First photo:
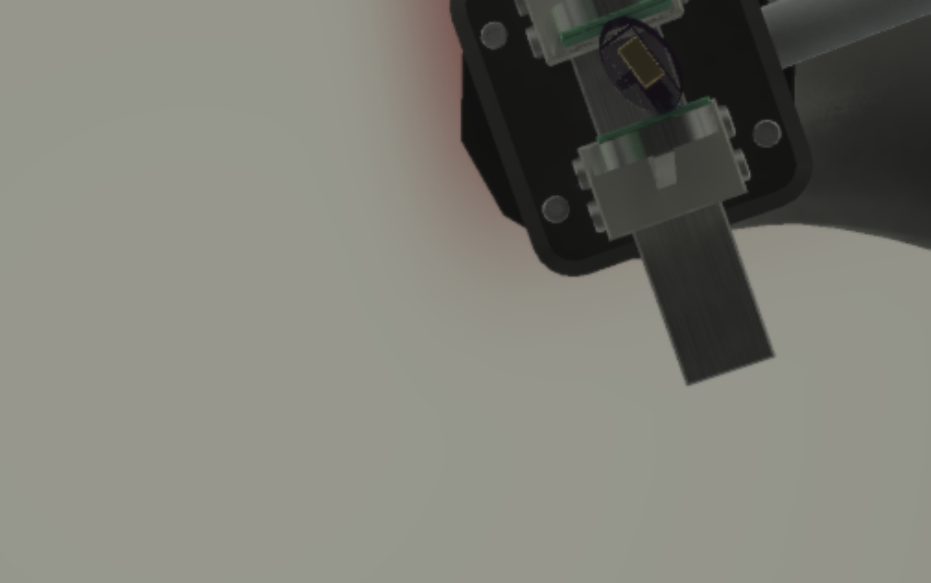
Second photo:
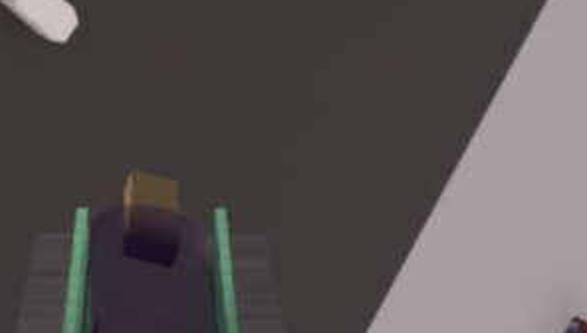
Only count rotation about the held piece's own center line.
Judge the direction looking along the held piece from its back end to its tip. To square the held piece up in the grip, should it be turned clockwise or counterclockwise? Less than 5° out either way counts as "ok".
Counterclockwise

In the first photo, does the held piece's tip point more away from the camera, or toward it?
Toward

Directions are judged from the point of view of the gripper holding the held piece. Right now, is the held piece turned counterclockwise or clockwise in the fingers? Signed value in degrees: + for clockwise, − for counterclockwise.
+17

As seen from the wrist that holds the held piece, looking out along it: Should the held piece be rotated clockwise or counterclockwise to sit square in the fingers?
Counterclockwise
